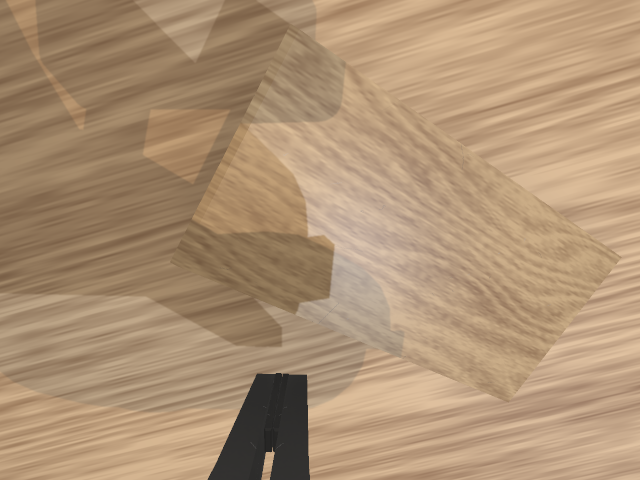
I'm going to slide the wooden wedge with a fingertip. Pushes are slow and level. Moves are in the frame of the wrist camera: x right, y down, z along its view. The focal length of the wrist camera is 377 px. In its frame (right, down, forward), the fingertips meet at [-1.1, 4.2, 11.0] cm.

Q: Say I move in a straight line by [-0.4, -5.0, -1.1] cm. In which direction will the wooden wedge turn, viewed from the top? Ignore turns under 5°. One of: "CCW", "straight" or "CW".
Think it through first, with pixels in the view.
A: The push goes from [282, 382] to [261, 207].
In the view, it goes mostly up.
The center of mass is at [374, 226].
The push's line passes left of the center of mass.
Pushing up, left of the center of mass, turns it clockwise.
Answer: CW

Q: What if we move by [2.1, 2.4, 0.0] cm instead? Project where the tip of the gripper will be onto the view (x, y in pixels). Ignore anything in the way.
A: [355, 465]

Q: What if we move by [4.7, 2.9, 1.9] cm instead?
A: [425, 446]

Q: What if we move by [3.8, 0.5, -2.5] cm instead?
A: [437, 446]
